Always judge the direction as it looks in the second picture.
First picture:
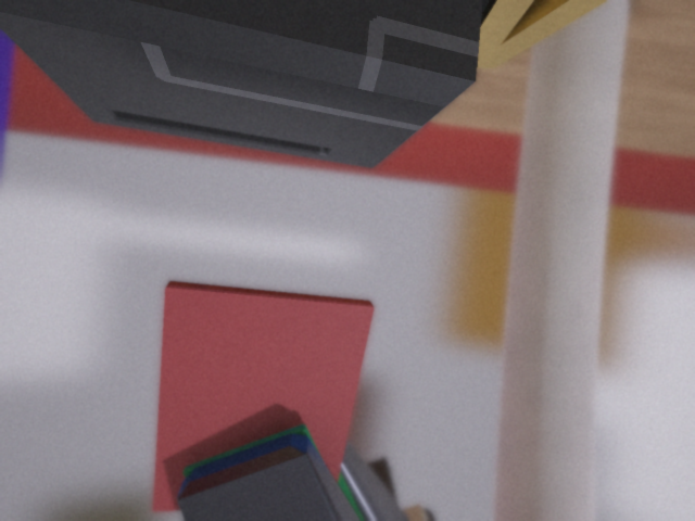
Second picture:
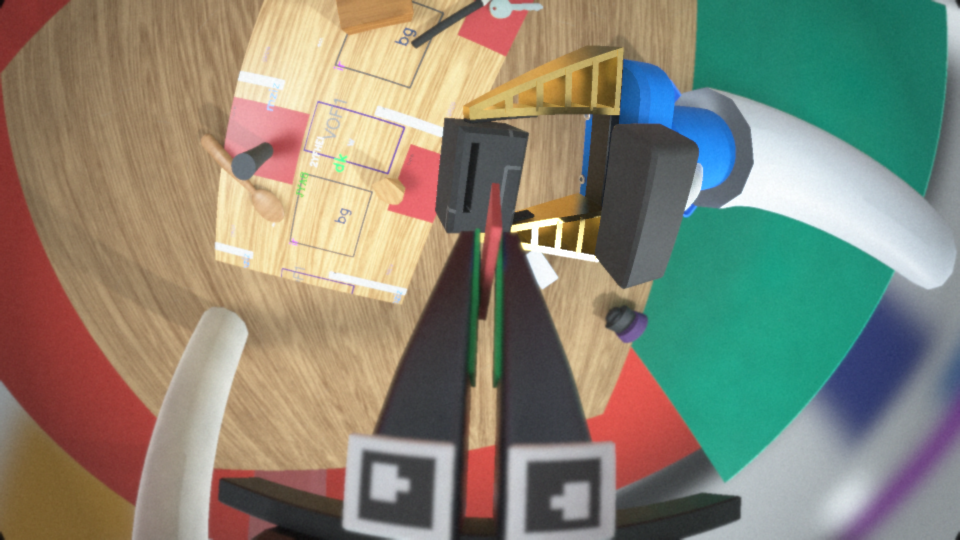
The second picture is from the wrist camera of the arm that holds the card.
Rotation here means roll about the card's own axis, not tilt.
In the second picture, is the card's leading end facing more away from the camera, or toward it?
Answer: away
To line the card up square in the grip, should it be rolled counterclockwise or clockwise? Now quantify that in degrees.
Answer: counterclockwise, 6 deg
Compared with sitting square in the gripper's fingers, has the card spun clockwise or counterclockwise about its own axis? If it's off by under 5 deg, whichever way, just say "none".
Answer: clockwise
